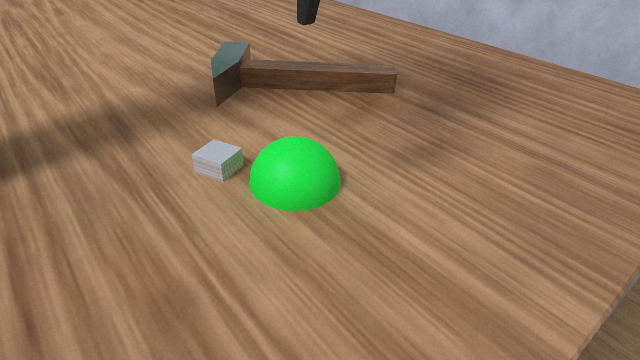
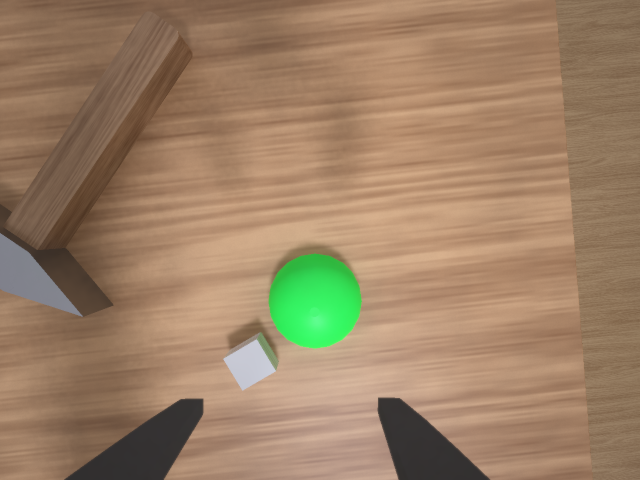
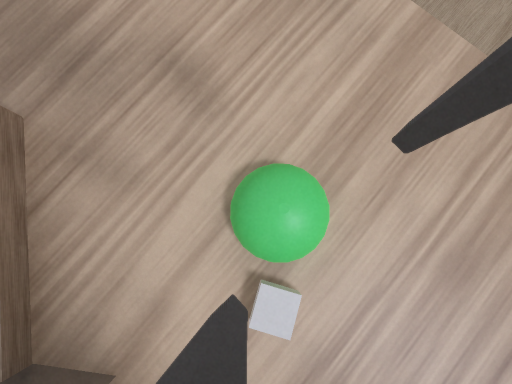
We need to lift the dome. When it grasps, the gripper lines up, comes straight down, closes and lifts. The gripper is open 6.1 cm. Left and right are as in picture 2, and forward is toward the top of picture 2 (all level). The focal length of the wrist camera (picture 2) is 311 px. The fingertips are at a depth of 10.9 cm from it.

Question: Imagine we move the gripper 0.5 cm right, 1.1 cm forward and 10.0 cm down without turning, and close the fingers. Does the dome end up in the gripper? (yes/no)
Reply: no

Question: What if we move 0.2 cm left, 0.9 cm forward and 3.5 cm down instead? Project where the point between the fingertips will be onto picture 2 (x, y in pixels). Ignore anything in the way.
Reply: [293, 343]

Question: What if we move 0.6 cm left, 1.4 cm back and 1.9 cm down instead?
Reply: [279, 412]

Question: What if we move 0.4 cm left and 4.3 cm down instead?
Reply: [291, 354]

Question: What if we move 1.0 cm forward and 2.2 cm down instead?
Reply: [295, 351]

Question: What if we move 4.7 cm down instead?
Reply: [299, 352]

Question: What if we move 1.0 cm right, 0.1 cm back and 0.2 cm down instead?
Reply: [318, 403]
